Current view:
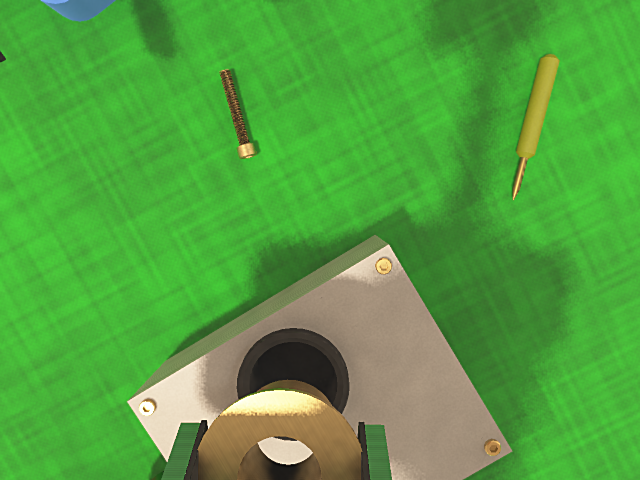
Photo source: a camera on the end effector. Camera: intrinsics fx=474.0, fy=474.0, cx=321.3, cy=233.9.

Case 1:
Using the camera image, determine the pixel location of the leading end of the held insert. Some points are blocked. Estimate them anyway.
(288, 430)
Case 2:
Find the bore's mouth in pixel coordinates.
(293, 387)
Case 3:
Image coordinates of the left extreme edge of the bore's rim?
(248, 381)
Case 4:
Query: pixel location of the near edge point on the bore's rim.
(299, 344)
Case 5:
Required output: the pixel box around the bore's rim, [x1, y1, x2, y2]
[248, 343, 337, 429]
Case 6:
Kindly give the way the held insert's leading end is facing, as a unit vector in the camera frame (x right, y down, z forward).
[-0.01, 0.06, 1.00]
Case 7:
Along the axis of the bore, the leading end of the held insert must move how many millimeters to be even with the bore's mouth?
24.1 mm
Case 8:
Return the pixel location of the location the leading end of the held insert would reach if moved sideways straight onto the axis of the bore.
(288, 419)
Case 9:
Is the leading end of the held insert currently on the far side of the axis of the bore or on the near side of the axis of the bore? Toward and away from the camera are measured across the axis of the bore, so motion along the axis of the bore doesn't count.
Far side
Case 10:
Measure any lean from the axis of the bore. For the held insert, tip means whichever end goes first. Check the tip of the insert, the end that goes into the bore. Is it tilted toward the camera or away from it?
Away from it
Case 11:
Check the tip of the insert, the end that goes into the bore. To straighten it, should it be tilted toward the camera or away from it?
Toward the camera
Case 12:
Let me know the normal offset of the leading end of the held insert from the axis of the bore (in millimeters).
3.5 mm
